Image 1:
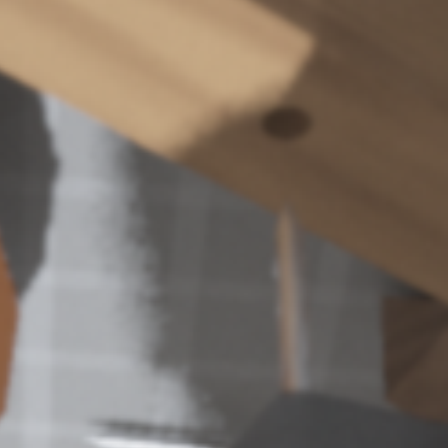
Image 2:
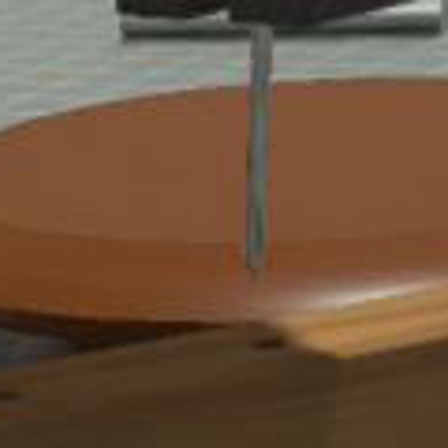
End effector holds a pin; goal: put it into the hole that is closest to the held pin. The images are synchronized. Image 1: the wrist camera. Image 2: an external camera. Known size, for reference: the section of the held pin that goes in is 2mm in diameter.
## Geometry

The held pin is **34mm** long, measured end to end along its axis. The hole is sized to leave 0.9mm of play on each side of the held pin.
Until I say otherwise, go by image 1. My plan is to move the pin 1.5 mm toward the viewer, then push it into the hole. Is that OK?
No. Swing the pin's rear end 2.1° to the left and 4.9° away from the viewer, pivoting on its leading end. Then make that move, and slide it straight in.

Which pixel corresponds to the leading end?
[287, 202]

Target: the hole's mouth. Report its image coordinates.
[286, 123]

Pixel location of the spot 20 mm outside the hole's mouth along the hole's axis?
[287, 353]

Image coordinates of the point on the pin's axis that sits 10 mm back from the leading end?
[293, 310]

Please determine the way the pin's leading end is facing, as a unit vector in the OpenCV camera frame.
[-0.05, -0.63, 0.78]

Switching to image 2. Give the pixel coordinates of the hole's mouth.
[267, 344]

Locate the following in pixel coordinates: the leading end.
[252, 283]

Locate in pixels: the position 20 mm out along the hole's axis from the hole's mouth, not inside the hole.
[262, 141]

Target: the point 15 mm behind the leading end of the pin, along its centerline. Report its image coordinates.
[258, 131]

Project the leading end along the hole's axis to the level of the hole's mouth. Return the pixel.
[254, 343]

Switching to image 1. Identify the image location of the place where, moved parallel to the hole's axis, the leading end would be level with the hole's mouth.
[286, 136]

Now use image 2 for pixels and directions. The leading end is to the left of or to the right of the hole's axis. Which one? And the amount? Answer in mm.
1.4 mm left

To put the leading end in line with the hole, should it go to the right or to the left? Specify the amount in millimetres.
1.4 mm right
